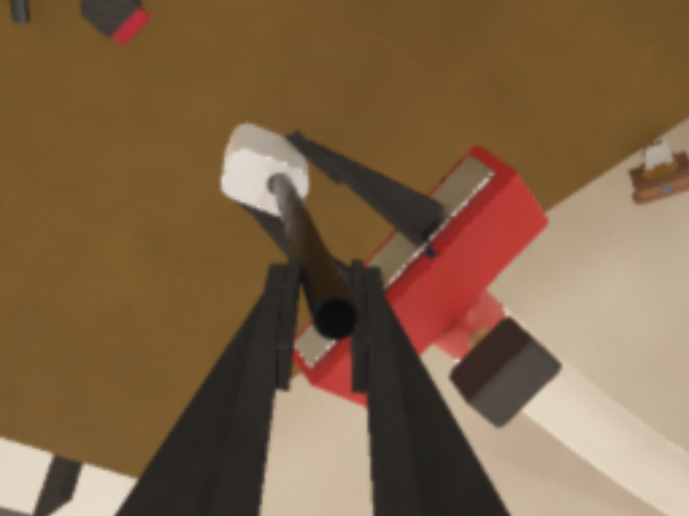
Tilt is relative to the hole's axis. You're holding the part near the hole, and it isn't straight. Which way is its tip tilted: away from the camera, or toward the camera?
away

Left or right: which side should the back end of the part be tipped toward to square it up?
Left
